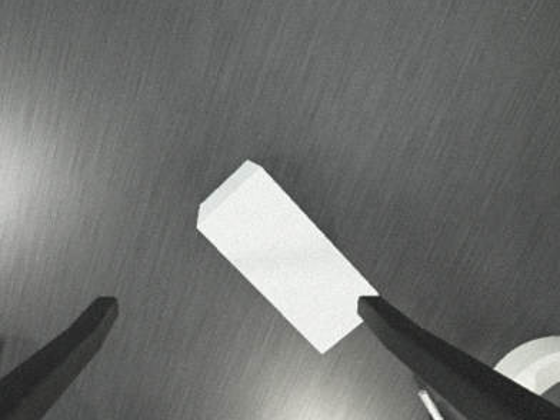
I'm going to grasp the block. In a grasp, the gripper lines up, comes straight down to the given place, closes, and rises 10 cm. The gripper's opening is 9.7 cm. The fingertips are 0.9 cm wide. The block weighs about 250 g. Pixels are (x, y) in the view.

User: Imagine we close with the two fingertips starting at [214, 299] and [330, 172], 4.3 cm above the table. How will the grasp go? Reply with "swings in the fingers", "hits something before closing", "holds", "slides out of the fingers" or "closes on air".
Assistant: holds
